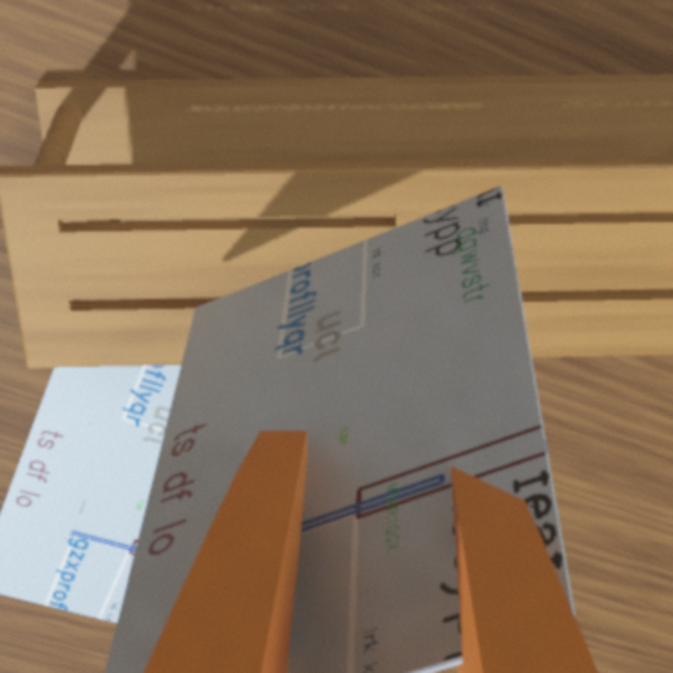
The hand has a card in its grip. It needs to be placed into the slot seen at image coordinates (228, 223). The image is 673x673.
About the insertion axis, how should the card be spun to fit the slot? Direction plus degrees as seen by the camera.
CW 26°
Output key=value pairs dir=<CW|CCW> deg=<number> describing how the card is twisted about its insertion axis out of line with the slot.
dir=CCW deg=26
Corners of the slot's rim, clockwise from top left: (58,220), (395,214), (395,226), (59,232)
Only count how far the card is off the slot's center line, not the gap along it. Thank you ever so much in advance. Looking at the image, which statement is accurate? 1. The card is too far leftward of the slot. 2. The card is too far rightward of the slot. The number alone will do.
2
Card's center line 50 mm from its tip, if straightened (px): (357,459)
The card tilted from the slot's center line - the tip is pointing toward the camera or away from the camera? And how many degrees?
0°
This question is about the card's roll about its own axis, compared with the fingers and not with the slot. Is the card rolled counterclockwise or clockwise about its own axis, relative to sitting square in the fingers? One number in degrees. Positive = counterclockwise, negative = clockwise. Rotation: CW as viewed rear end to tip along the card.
+26
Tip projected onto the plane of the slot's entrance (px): (342,222)
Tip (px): (344,250)
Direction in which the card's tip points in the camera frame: [0.02, -0.51, 0.86]
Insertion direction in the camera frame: [-0.05, -0.51, 0.86]
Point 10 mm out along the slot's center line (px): (225,255)
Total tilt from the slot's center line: 4°
